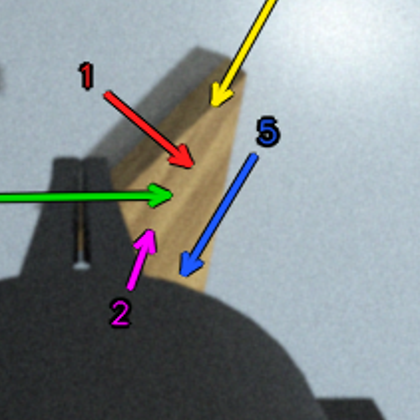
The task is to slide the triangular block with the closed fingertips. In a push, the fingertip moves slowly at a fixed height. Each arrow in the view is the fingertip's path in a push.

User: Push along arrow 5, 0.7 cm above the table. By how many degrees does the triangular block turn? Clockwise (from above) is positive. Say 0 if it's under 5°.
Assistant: 12
